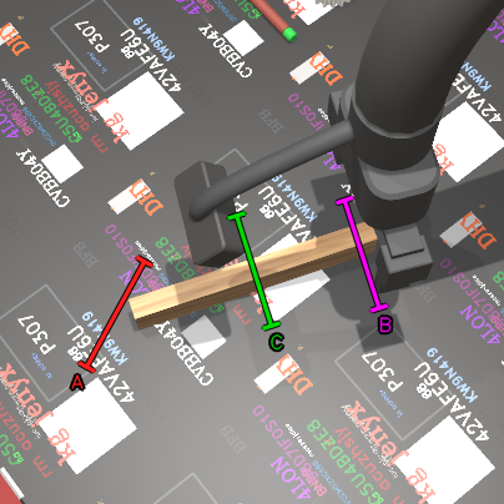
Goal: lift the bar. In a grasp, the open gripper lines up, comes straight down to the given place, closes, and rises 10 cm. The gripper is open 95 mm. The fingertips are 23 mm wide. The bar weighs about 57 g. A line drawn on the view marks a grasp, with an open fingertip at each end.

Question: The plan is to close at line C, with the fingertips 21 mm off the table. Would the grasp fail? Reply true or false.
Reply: false
